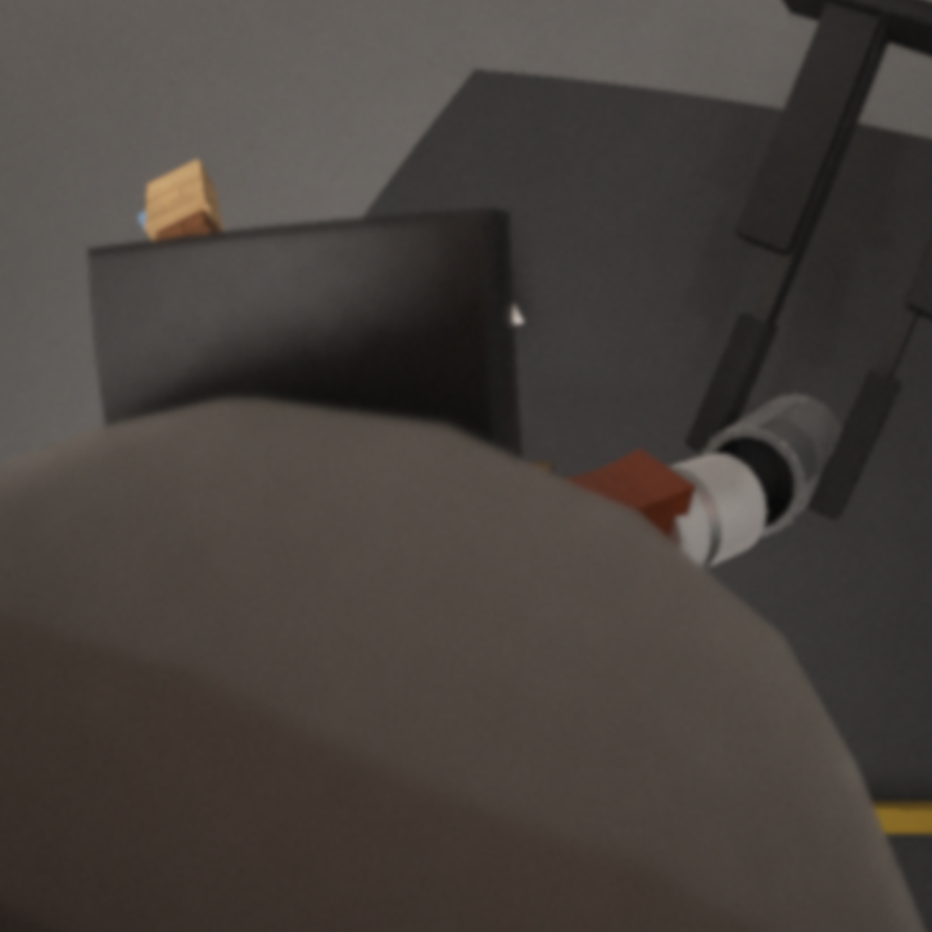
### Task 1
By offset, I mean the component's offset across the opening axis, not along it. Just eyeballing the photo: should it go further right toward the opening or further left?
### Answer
It should go further left.
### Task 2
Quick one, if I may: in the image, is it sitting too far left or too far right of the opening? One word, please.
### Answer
right
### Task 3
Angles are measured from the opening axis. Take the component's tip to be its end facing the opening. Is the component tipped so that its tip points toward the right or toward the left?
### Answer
Its tip points toward the right.
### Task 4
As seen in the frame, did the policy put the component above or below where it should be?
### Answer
Above
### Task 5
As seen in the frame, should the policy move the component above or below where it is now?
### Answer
Below
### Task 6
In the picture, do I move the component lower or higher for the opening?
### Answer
Move it lower in the picture.
